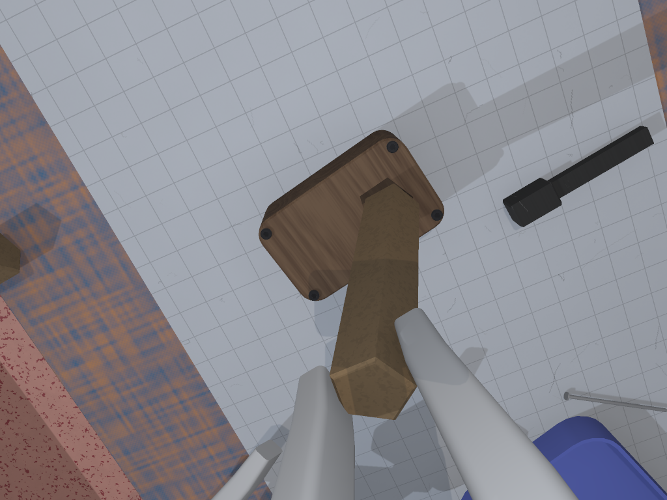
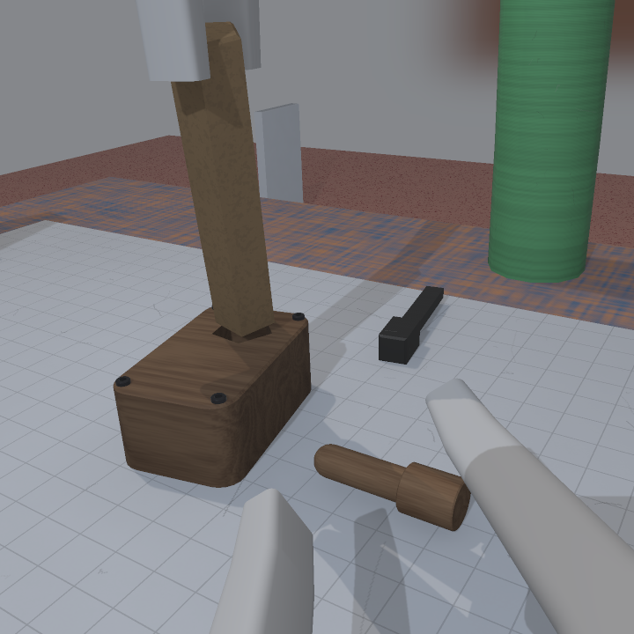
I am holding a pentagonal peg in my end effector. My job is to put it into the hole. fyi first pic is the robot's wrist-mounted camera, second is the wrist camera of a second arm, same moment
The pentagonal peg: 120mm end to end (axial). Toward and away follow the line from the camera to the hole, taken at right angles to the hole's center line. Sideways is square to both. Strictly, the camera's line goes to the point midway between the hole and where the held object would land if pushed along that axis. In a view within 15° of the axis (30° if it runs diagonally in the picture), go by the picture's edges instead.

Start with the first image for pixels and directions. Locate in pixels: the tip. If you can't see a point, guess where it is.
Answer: [391, 207]
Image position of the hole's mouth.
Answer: [386, 205]
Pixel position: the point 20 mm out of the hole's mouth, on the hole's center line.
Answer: [391, 216]
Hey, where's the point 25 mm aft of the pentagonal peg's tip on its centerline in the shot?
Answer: [388, 233]
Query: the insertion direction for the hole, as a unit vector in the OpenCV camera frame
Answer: [-0.03, -0.32, 0.95]
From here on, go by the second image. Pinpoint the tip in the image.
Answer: [246, 318]
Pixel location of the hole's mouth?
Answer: [243, 329]
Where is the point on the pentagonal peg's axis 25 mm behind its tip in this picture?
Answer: [239, 271]
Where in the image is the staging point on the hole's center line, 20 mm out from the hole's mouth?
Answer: [239, 286]
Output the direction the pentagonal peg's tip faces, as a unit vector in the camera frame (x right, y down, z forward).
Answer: [0.05, 0.77, 0.64]
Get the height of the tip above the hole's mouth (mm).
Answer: 4.6
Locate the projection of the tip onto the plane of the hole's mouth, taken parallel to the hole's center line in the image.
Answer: [247, 328]
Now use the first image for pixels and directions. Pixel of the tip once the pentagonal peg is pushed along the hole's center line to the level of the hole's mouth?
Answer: [390, 205]
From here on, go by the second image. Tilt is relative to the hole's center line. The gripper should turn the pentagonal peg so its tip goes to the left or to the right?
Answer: So the tip goes to the left.
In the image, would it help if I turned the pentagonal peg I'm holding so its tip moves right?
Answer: No
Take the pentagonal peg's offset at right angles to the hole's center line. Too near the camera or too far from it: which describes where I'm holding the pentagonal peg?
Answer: Too far from it.
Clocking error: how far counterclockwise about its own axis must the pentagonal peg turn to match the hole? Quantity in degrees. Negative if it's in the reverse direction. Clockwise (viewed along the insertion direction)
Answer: 1
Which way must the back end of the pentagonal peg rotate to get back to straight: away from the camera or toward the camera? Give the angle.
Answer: Away from the camera, 15°
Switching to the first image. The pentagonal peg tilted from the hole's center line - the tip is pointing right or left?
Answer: Right
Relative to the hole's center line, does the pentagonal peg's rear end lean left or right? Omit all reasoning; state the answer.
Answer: Left
